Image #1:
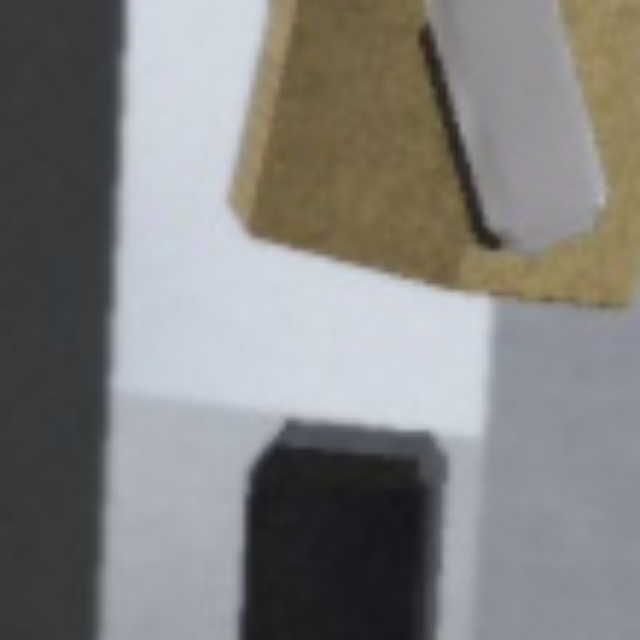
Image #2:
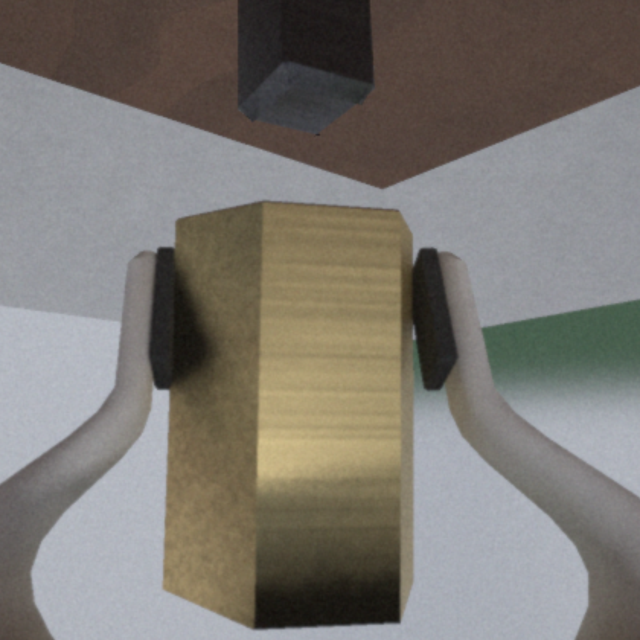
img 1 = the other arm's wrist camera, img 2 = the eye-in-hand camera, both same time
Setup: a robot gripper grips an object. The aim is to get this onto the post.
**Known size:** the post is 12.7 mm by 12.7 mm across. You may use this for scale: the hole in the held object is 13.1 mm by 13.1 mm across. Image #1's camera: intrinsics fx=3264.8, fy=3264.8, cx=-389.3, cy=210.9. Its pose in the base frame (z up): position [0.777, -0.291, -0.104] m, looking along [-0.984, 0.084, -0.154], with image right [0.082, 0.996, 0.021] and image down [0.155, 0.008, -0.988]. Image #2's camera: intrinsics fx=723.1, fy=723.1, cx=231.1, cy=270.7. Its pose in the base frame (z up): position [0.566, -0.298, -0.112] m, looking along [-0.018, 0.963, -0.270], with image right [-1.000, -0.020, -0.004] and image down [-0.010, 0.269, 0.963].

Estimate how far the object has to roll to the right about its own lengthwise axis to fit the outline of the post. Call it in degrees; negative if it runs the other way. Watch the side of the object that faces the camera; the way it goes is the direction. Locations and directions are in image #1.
-14

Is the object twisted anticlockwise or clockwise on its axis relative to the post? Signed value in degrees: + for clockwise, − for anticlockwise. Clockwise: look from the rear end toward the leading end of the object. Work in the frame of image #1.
-14

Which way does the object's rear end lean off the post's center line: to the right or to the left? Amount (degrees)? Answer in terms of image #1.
Right, 9°

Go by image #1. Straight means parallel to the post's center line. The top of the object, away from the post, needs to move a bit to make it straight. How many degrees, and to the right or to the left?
9° to the left

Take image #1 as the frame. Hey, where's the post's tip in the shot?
(350, 438)

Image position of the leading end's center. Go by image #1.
(419, 256)

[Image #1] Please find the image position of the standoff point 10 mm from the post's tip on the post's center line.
(358, 299)

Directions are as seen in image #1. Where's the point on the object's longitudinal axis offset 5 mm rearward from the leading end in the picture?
(434, 187)

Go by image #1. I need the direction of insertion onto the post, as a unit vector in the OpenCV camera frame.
[-0.02, 0.99, 0.15]

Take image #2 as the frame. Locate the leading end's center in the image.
(298, 225)

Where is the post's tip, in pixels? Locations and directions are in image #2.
(304, 112)

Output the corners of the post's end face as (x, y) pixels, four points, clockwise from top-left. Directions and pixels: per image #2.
(246, 121), (288, 82), (365, 102), (318, 137)

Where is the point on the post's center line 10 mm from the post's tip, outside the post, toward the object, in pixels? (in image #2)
(306, 188)

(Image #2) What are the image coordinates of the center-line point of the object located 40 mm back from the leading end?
(292, 565)

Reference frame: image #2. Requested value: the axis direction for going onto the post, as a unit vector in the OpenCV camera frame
[0.00, -0.96, 0.27]

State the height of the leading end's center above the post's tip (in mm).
13.2 mm

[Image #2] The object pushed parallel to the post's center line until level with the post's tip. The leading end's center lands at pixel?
(296, 127)

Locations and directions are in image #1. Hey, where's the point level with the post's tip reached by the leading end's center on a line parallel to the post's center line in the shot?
(408, 440)

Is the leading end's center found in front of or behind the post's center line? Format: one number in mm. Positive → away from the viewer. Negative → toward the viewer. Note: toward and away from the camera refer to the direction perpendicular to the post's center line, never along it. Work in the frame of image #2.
3.9

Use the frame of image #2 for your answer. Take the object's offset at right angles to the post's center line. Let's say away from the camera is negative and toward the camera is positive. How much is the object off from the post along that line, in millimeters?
-3.9 mm
